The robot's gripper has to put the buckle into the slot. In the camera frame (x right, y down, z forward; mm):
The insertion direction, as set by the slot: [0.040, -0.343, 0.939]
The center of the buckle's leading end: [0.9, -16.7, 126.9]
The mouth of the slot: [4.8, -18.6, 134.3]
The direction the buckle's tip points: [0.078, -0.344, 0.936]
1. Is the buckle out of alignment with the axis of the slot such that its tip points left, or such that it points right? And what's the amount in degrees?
Right, 2°
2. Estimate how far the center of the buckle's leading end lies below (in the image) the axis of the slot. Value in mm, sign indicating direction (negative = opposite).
-1
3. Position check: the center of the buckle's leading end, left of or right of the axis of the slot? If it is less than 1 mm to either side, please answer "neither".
Left
